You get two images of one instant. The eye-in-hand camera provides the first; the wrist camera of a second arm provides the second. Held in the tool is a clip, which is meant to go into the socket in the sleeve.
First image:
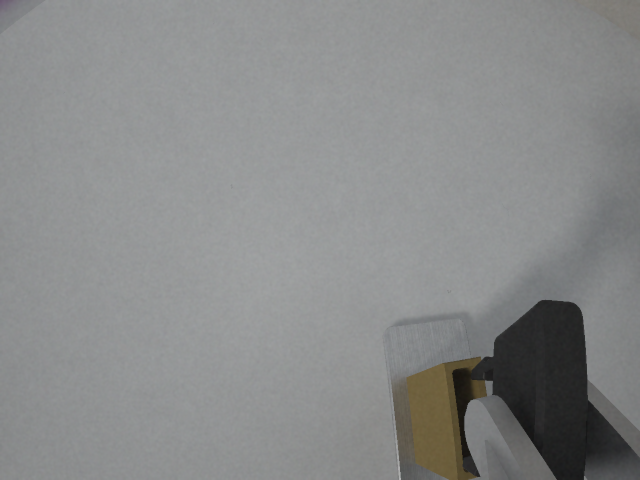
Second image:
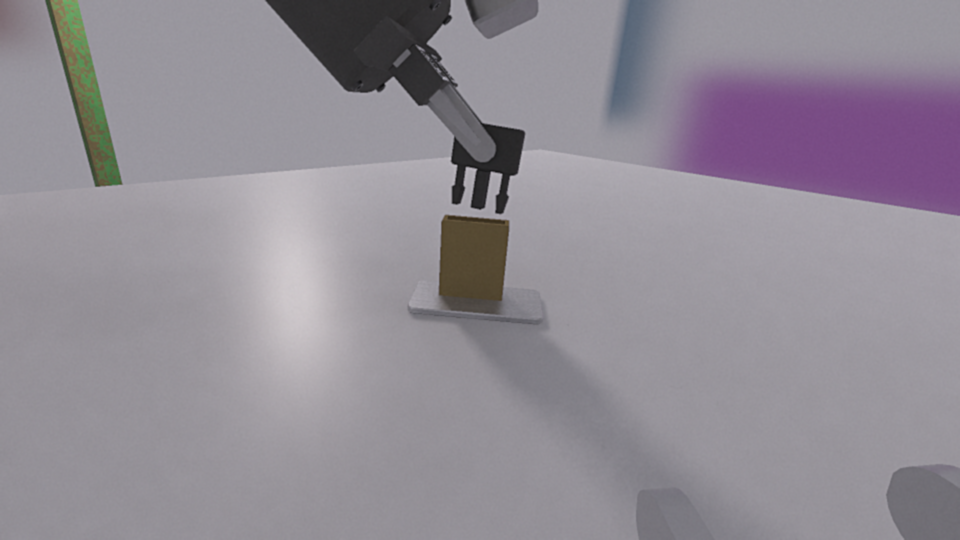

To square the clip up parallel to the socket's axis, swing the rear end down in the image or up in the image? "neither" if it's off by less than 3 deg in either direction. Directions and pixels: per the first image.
down
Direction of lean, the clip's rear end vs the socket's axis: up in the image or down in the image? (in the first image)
up
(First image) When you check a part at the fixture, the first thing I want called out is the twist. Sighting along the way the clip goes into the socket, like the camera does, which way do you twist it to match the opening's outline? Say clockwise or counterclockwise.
counterclockwise
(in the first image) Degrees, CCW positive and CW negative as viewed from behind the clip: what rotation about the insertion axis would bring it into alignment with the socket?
14.6°
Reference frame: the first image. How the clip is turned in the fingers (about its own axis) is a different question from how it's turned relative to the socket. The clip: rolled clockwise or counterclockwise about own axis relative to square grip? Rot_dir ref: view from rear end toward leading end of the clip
clockwise
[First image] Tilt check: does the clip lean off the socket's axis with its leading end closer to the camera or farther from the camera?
farther
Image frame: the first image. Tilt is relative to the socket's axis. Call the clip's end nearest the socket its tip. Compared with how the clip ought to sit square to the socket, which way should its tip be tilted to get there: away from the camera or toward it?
Toward it
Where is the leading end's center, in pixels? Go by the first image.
x=480, y=418
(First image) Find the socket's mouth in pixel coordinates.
x=471, y=419
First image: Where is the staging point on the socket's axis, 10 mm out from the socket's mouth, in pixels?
x=488, y=419
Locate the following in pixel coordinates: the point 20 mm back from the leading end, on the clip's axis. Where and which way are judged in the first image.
x=516, y=411
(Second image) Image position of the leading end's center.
x=477, y=208
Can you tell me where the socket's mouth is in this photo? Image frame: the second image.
x=476, y=220
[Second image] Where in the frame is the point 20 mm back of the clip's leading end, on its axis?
x=484, y=164
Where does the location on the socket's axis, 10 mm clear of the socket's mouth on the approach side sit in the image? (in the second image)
x=477, y=199
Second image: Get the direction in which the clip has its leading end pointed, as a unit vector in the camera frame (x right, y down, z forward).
[-0.17, 0.94, 0.29]
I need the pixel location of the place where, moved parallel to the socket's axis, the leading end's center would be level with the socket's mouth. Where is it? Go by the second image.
x=476, y=220
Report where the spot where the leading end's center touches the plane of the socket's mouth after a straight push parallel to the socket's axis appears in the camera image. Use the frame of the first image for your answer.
x=470, y=418
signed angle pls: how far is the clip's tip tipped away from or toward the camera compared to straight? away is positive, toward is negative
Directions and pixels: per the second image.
-4.7°
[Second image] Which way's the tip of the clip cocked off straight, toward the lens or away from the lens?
Toward
